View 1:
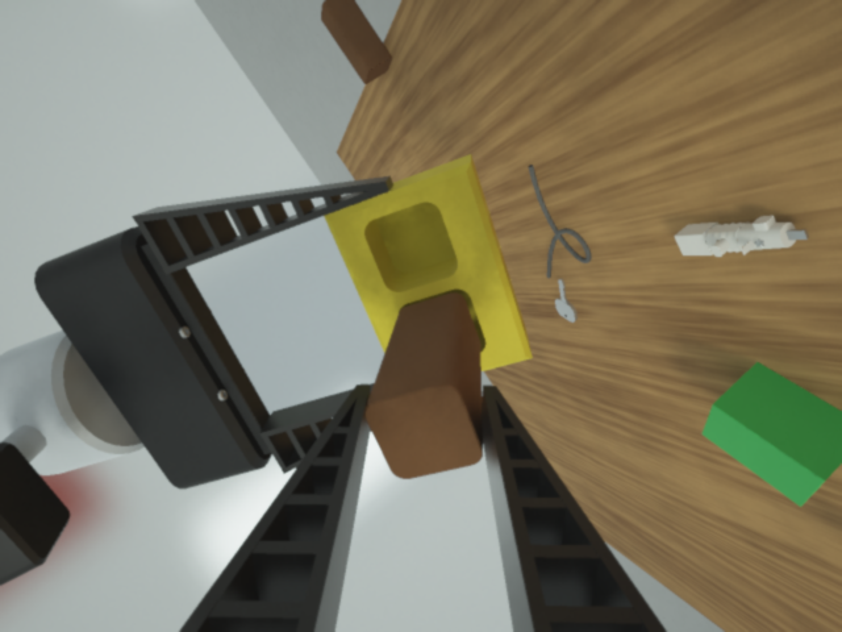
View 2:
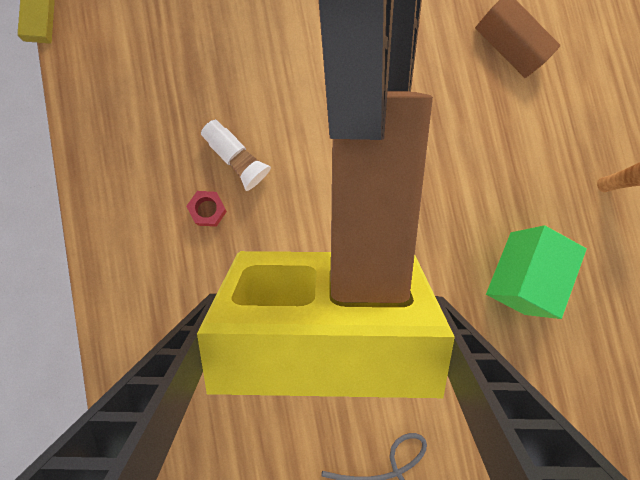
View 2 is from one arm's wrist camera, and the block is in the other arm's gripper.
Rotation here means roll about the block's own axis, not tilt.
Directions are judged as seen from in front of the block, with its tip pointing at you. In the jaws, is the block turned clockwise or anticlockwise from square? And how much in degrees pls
clockwise, 20.5°
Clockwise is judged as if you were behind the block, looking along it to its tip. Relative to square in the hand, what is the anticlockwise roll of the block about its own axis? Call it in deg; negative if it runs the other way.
20.5
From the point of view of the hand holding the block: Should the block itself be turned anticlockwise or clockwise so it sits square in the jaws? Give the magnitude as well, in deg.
clockwise, 20.5°
